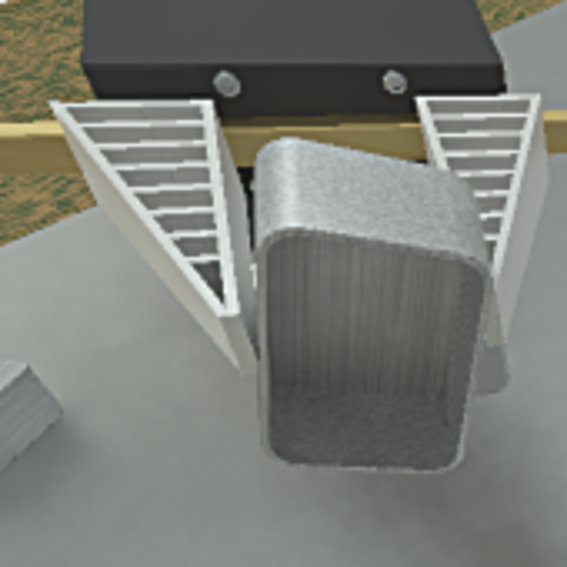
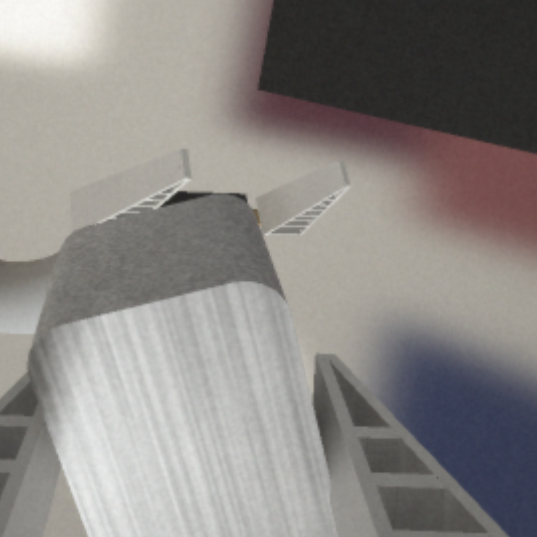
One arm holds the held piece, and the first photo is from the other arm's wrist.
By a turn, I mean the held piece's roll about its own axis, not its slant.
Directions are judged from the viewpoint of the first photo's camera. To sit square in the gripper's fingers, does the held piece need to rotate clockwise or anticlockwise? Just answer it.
Anticlockwise
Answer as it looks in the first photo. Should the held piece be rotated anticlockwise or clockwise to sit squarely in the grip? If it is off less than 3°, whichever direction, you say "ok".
Anticlockwise
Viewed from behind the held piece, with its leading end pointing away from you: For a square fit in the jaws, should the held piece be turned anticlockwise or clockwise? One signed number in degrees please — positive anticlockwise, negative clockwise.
-14
